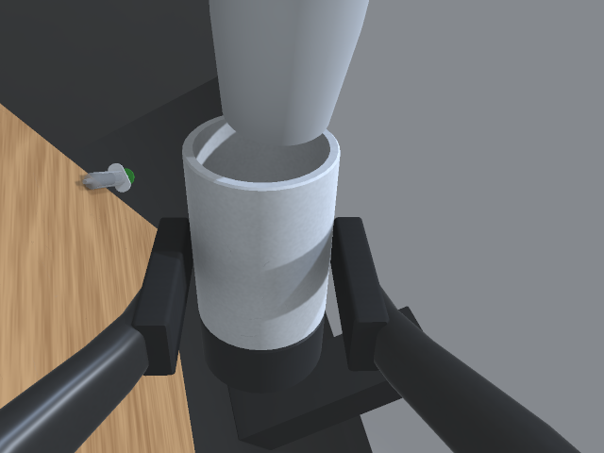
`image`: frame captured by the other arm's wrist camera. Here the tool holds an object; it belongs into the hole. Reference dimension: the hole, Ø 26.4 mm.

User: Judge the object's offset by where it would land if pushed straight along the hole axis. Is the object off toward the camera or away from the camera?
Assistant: away from the camera

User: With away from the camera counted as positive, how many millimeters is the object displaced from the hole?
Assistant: 5.8 mm

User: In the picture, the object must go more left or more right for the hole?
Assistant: More left

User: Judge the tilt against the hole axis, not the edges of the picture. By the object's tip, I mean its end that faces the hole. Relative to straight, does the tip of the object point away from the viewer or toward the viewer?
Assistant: away

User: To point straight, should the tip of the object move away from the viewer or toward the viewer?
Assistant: toward

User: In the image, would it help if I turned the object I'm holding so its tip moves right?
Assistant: Yes
